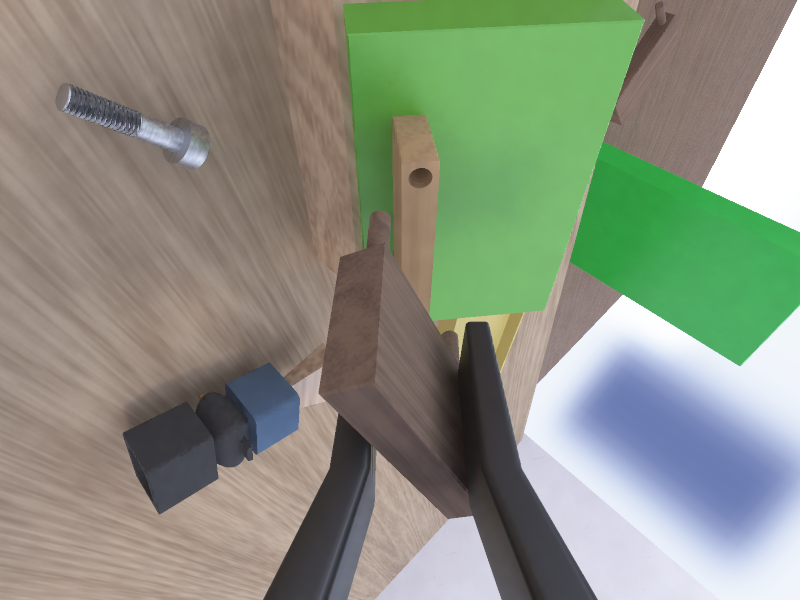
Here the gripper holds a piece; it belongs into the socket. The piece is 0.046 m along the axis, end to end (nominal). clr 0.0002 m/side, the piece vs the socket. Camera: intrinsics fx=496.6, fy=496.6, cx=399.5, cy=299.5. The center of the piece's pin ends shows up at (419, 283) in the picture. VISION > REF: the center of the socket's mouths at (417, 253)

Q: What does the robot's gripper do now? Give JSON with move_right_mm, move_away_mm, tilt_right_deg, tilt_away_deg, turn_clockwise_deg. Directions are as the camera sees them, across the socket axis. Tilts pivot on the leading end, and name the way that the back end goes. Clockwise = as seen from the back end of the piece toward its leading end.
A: {"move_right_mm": 1.0, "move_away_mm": -5.5, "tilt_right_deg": 8, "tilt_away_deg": 3, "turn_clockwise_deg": 24}

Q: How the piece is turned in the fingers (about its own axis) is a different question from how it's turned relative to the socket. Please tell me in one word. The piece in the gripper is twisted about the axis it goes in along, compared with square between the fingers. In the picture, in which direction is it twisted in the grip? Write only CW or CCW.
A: CCW

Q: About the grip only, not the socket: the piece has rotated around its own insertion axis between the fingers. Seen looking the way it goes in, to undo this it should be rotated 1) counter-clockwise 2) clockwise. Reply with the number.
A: 2

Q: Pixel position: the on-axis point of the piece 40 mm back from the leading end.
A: (418, 437)

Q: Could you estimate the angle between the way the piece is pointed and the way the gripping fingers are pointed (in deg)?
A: 3°

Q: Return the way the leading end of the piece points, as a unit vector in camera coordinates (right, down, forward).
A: [0.03, -0.74, 0.68]

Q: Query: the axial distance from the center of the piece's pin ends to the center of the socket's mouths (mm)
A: 4 mm

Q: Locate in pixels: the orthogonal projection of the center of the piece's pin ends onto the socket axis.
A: (420, 266)

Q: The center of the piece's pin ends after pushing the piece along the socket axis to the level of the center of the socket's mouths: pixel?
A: (416, 270)

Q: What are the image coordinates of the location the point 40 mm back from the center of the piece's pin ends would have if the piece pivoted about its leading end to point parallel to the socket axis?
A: (449, 439)
